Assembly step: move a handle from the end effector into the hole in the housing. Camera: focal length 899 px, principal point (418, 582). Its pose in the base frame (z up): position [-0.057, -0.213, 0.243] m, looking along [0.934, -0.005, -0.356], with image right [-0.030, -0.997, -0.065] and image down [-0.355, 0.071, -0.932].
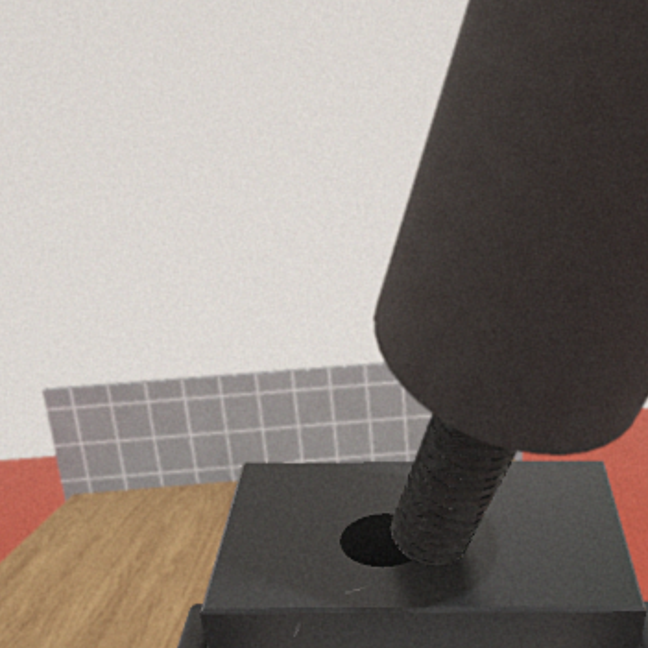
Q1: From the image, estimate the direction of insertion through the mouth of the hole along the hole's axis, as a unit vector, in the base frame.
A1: [0.33, 0.04, -0.94]
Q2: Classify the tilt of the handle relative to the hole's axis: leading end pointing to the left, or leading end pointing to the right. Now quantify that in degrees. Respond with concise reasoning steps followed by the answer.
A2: Leading end at (428, 535)
30 mm back along its center line: (543, 277)
If it were straight, that would be at (427, 216)
The difference has a component of 109.3 px to the right
At about 13.7 px/mm, that's 109.3 / 13.7 = 8.0 mm
Its tail end leans asin(8.0 / 30) = 15° that way, so its leading end points to the left
=> 15° left
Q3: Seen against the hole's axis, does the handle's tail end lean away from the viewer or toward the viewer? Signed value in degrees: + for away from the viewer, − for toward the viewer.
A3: -14
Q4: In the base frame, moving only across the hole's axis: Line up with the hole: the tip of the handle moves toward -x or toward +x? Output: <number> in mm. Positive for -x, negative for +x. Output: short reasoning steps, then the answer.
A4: Move to the right ≈ -4.4 mm, along [-0.01, -1.00, -0.05]
Move away from the viewer ≈ 1.5 mm, along [0.94, -0.02, 0.33]
x: -4.4 × -0.01 + 1.5 × 0.94 = 1.5 mm
=> -1.5
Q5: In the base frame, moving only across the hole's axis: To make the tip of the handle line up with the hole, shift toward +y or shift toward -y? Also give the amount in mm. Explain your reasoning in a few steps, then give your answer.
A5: Move to the right ≈ -4.4 mm, along [-0.01, -1.00, -0.05]
Move away from the viewer ≈ 1.5 mm, along [0.94, -0.02, 0.33]
y: -4.4 × -1.0 + 1.5 × -0.02 = 4.4 mm
=> 4.4 mm +y
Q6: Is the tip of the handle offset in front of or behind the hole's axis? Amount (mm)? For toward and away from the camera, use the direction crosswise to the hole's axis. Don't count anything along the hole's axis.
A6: 1.5 mm in front
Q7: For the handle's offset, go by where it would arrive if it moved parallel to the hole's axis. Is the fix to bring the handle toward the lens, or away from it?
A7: Away from the lens, 1.5 mm.
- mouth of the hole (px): (384, 539)
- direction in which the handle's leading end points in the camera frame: [-0.26, 0.57, 0.78]
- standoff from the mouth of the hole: 1.4 mm
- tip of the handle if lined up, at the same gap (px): (383, 527)
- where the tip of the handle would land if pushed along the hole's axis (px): (428, 547)
